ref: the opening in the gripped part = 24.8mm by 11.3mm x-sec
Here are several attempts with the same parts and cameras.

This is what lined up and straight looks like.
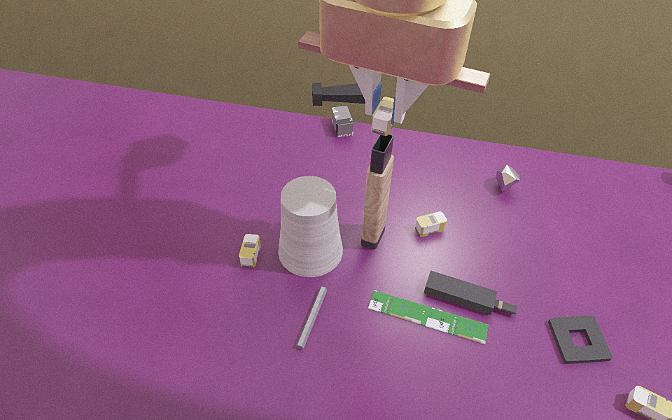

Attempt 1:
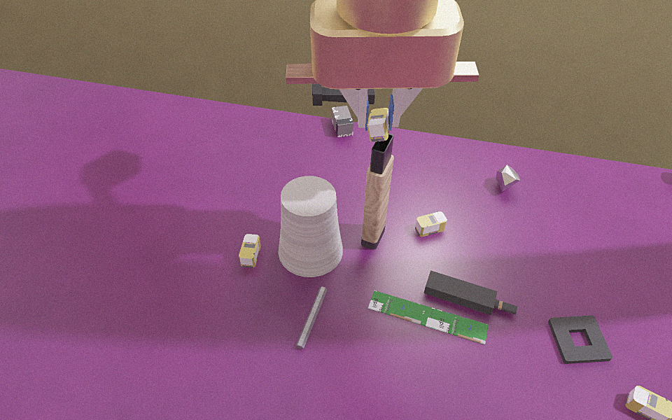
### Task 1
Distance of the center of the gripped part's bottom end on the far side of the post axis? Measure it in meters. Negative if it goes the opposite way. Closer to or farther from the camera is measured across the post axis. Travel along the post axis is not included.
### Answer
0.000
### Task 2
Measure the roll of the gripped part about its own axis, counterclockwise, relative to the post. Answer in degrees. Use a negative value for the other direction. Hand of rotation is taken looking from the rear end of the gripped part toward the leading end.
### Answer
+13
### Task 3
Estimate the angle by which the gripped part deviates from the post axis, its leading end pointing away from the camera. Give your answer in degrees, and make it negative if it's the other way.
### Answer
-12
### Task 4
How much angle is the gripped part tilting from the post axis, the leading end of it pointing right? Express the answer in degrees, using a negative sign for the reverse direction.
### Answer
+15
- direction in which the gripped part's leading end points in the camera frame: [0.21, 0.81, 0.55]
